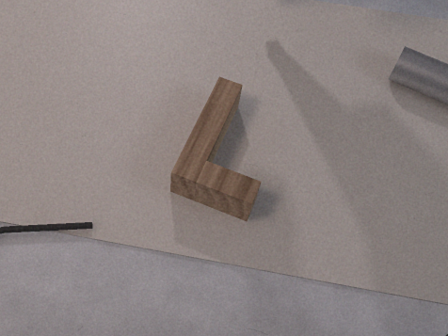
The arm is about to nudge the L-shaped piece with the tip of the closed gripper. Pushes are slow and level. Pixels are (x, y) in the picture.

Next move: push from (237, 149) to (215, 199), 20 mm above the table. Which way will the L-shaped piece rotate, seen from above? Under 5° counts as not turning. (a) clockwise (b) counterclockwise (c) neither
a
